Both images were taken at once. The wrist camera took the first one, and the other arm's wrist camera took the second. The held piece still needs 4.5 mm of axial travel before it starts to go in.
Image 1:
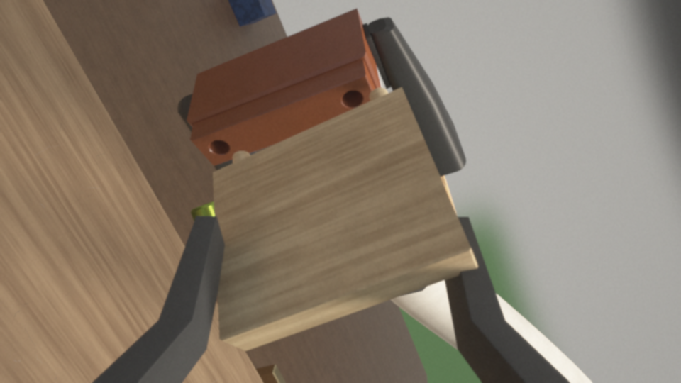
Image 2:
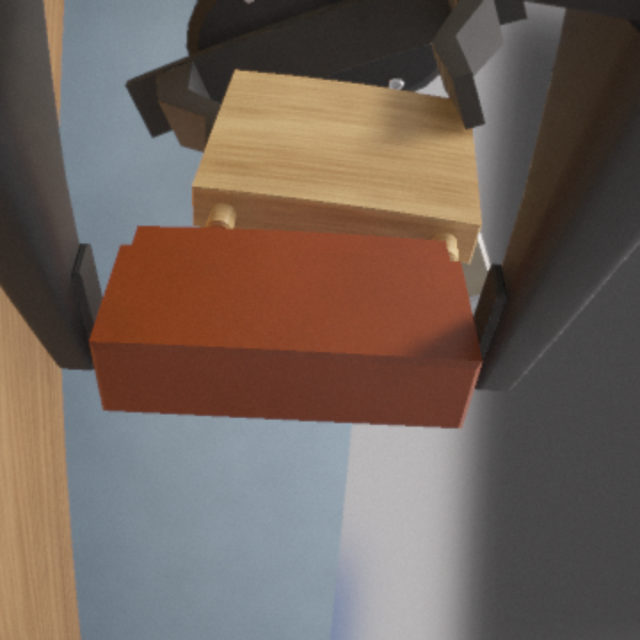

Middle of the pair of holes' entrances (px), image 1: [283, 124]
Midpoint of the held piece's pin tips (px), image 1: [307, 125]
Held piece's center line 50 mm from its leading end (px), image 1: [340, 276]
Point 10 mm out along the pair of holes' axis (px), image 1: [283, 147]
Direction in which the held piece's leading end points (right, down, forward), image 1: [-0.19, -0.78, 0.60]
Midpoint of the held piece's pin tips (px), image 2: [331, 246]
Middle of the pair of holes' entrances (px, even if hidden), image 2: [290, 257]
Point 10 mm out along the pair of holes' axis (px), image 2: [291, 228]
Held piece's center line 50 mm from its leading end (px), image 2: [348, 115]
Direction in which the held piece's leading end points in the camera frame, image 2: [-0.13, 0.80, -0.58]
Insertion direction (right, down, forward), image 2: [-0.04, 0.74, -0.67]
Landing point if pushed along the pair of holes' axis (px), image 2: [331, 260]
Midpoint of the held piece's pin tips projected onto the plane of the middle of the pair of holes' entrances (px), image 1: [306, 115]
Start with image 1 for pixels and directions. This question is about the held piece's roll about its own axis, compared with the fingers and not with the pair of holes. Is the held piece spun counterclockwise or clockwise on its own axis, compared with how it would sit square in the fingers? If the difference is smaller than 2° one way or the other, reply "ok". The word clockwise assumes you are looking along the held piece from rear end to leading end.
Counterclockwise
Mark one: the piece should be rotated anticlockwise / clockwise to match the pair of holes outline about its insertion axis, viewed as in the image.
clockwise
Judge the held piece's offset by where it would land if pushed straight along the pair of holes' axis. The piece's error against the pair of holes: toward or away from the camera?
Toward
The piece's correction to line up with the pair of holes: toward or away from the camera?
Away
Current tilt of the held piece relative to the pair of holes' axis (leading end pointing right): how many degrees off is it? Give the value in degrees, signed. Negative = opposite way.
-7
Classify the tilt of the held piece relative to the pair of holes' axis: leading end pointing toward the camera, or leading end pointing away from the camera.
Toward
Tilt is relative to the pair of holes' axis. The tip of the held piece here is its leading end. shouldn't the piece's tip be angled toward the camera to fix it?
no
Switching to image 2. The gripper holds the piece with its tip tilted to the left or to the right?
The tip is tilted to the left.
